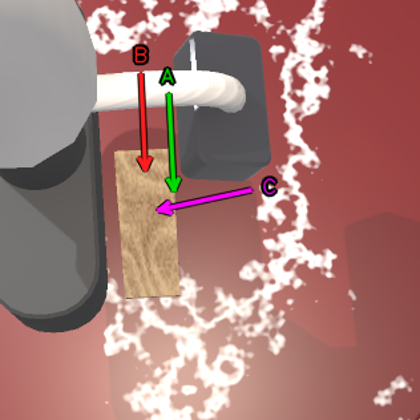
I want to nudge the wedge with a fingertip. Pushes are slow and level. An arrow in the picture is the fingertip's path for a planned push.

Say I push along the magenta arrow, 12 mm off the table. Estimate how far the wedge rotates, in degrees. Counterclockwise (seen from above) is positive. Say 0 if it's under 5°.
0
